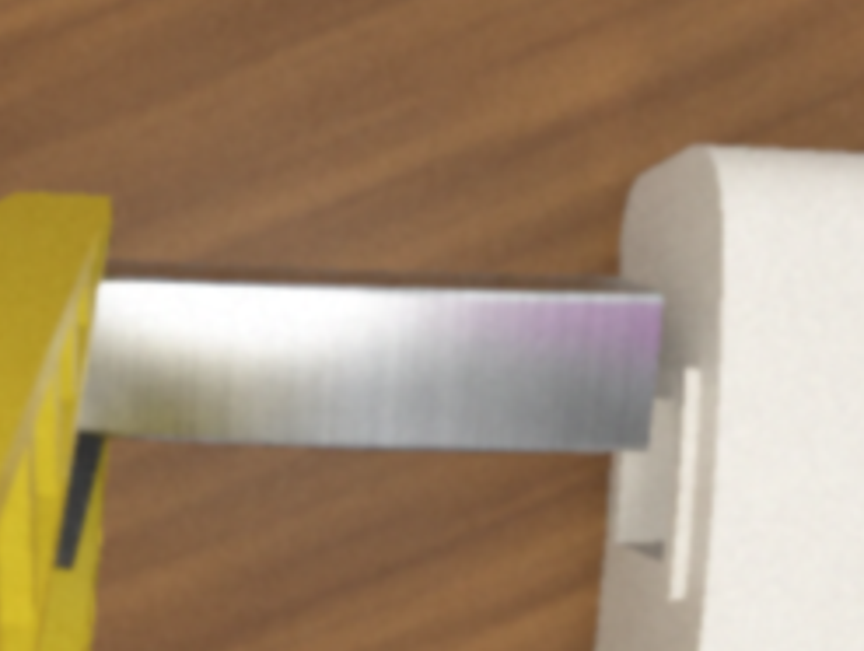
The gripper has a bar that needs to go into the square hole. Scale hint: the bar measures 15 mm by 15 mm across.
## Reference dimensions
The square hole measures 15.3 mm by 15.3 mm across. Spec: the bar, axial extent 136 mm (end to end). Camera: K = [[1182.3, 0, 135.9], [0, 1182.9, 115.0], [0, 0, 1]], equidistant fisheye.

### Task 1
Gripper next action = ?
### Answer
Roll the bar 10.9 deg counterclockwise, as seen from its back end. Shift the bar 11 mm toward the bottom of the picture and 3 mm to the far side. Then push it straight in.
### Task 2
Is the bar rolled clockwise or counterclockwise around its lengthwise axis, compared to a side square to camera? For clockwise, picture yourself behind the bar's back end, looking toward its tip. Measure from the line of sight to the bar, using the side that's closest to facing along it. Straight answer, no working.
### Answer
clockwise
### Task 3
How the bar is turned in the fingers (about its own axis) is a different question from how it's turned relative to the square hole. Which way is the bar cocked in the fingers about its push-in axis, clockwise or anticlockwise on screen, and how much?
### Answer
anticlockwise, 15.5°
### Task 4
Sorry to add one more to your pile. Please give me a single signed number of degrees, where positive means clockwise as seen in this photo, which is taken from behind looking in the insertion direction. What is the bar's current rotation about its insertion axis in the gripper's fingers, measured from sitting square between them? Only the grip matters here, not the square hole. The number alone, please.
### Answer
-15.5
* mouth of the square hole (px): (644, 475)
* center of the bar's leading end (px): (630, 360)
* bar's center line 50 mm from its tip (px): (113, 344)
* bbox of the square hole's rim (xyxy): [616, 397, 674, 563]
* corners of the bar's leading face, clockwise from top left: (613, 274), (663, 292), (648, 454), (601, 418)
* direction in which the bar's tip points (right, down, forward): [1.00, 0.04, -0.09]
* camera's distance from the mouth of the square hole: 12.2 cm
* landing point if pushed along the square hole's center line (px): (658, 360)
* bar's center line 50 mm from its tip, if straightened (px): (115, 335)
